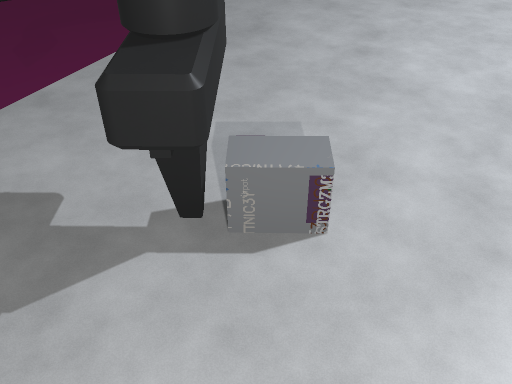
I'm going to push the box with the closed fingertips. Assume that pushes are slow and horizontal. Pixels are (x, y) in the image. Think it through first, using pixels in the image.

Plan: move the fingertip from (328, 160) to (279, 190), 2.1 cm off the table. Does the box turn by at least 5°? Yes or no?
Center of mass: (278, 184)
Looking along the push, its line passes 0.1 cm left of the center of mass.
The fingertip meets that side 45° from head-on, so it slides along it, and the force ends up left of the center of mass.
That turns it clockwise.
Answer: Yes
